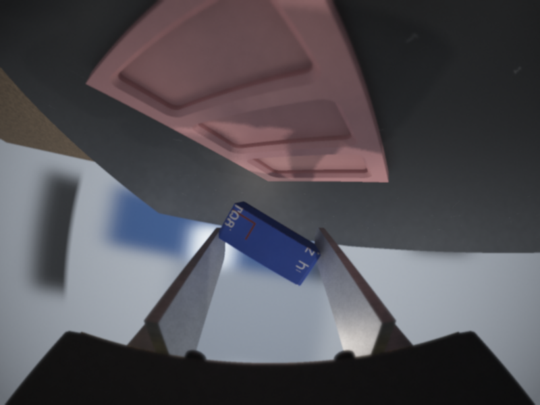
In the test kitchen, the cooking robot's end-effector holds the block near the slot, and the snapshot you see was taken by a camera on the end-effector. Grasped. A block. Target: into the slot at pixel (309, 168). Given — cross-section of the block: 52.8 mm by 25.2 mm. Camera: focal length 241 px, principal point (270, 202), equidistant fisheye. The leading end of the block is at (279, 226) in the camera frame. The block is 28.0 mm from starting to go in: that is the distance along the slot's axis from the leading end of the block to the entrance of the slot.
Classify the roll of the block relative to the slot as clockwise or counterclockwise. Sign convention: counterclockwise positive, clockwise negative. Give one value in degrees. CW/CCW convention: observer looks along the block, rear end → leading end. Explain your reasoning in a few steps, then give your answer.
Across its leading end, its midline runs from (239, 201) to (319, 249)
Matched to the slot, that would run from (248, 203) to (316, 252)
So it's rolled about 30° clockwise
=> -30

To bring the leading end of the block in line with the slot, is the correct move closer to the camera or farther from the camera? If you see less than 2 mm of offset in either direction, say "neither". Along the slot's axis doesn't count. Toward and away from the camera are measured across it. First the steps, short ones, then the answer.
Leading end at (279, 226), slot at (309, 168)
Gap along the axis ≈ 28.0 mm
Pushed straight in, it lands at (286, 177)
Its miss has a component of 12.8 px farther from the camera
Scale that way ≈ 0.56 px/mm
Offset = 12.8 / 0.56 = 22.9 mm
=> closer

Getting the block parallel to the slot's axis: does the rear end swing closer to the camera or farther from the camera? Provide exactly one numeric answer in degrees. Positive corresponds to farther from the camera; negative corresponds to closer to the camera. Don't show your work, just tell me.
-13

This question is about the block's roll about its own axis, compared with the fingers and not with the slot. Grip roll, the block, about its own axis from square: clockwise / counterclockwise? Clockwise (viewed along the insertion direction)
counterclockwise

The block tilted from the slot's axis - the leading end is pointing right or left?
right

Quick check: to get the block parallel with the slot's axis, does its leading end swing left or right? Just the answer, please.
left

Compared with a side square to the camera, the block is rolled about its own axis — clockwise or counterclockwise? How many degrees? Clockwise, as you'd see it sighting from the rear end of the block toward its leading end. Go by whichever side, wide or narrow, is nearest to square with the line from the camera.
2° clockwise

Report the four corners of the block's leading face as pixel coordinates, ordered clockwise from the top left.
(233, 202), (243, 200), (317, 244), (321, 255)

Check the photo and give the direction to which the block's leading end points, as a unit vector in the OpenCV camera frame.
[0.51, -0.86, -0.09]

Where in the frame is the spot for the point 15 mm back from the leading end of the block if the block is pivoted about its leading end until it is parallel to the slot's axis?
(275, 252)

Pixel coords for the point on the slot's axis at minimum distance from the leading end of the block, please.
(301, 225)
